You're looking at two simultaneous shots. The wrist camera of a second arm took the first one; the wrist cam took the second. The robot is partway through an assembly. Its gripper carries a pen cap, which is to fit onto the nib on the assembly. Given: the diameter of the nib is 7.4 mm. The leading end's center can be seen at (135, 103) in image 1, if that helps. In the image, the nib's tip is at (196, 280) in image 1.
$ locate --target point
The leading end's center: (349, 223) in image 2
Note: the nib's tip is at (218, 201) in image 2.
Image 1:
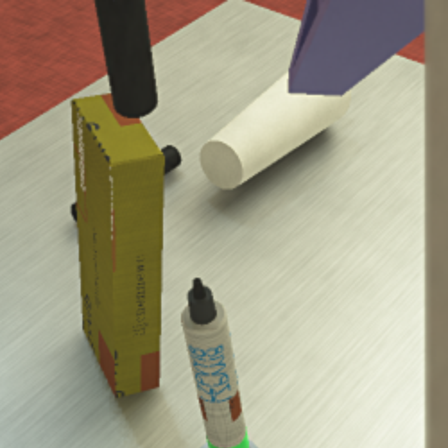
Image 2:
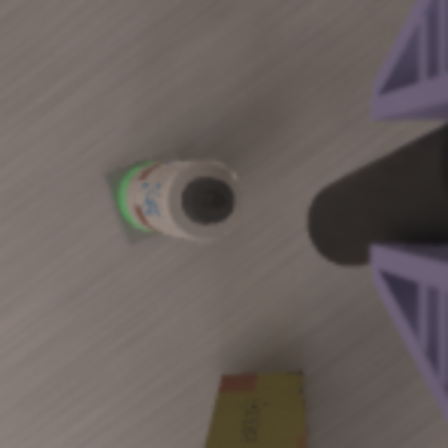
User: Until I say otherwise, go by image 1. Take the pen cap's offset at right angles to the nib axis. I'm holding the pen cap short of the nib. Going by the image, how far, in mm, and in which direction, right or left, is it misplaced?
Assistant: 5.7 mm, left
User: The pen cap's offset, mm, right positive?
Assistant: -5.7 mm
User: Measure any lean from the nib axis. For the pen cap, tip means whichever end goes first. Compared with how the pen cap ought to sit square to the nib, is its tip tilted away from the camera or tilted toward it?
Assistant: Away from the camera
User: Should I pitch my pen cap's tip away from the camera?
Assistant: No.
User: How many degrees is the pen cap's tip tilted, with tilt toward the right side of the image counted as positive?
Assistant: -3°
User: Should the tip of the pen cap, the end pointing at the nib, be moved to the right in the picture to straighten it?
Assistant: Yes
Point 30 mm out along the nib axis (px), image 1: (180, 194)
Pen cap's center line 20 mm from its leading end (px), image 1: (123, 26)
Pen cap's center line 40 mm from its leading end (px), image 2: (443, 188)
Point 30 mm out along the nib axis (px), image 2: (256, 204)
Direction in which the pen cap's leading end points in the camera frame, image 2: [-0.12, 0.10, 0.99]
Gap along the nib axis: 57.1 mm
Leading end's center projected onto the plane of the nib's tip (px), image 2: (256, 213)
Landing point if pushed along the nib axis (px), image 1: (175, 283)
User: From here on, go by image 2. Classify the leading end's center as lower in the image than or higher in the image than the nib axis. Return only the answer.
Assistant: Lower
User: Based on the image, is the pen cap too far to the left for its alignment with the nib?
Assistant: No
